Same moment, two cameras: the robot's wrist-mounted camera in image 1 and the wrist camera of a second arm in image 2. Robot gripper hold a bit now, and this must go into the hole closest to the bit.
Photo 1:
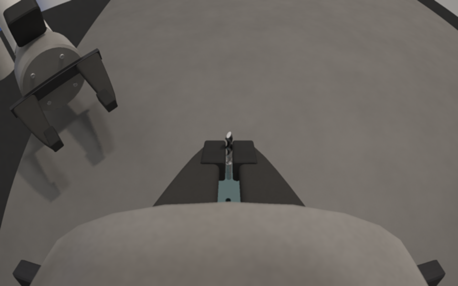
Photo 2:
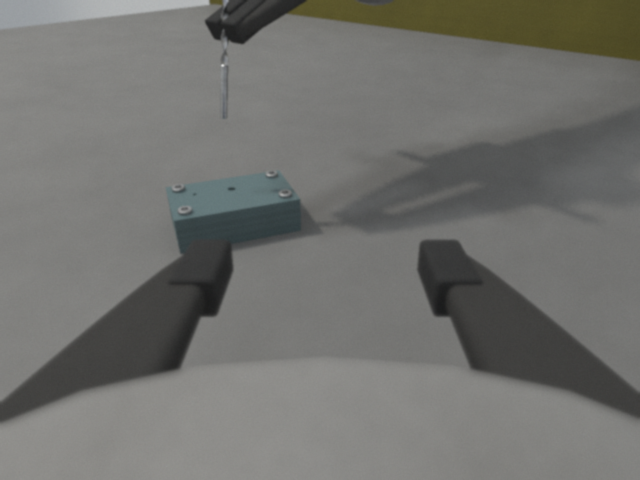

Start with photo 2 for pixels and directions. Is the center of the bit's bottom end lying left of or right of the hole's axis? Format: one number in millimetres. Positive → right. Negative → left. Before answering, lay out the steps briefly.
Bottom at [223, 118], hole at [231, 188]
Gap along the axis ≈ 33.4 mm
Pushed straight in, it lands at [231, 186]
Its miss has a component of 0.4 px left
Scale that way ≈ 2.12 px/mm
Offset = 0.4 / 2.12 = 0.2 mm
Final answer: -0.2
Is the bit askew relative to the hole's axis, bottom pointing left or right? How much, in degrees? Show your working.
Bottom at [223, 118]
30 mm back along its center line: [224, 45]
If it were straight, that would be at [215, 46]
The difference has a component of 9.2 px right
At about 2.47 px/mm, that's 9.2 / 2.47 = 3.7 mm
Its rear end leans asin(3.7 / 30) = 7° that way, so its bottom points left
Final answer: 7° left
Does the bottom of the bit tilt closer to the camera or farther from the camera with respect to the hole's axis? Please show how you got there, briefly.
Bottom at [223, 118]
30 mm back along its center line: [224, 45]
If it were straight, that would be at [215, 46]
The difference has a component of 1.9 px farther from the camera
At about 0.48 px/mm, that's 1.9 / 0.48 = 4.0 mm
Its rear end leans asin(4.0 / 30) = 8° that way, so its bottom points closer to the camera
Final answer: Closer
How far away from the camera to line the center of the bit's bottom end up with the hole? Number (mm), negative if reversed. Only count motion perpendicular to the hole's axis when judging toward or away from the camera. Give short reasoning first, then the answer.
Photo 2: bottom at [223, 118], hole at [231, 188]
Photo 1: bottom at [228, 177], hole at [228, 200]
Let g be the gap along the axis, d the offset away from photo 2's camera, and s the offset to the right in photo 2
s ≈ -0.2 mm
In photo 2 it looks 31.1 mm out along the axis: 0.9 g + 0.44 d = 31.1
In photo 1 it looks 2.0 mm across the axis (right is positive): 0.8 d - 0.61 s = 2.0
Solving: g = 33.4 mm, d = 2.3 mm
Final answer: -2.3
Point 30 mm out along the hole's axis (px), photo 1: [225, 178]
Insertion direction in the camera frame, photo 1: [0.05, 0.62, 0.78]
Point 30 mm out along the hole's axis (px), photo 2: [225, 127]
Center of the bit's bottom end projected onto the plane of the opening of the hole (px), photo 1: [231, 201]
